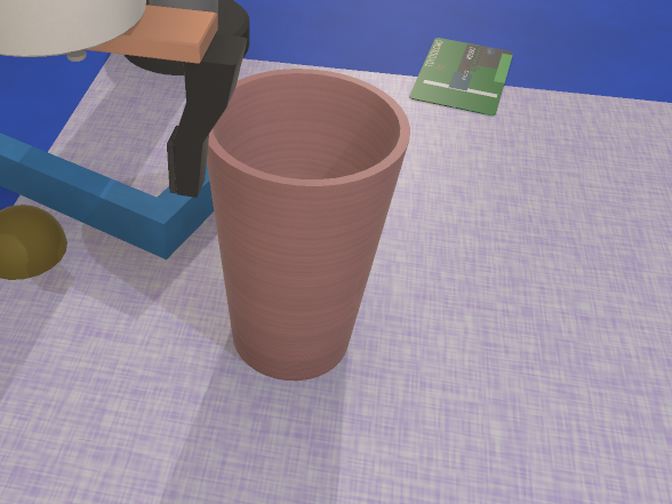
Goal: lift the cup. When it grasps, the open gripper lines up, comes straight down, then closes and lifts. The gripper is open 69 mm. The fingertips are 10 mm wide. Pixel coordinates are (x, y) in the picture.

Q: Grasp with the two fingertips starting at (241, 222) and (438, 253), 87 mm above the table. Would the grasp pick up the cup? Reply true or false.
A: false
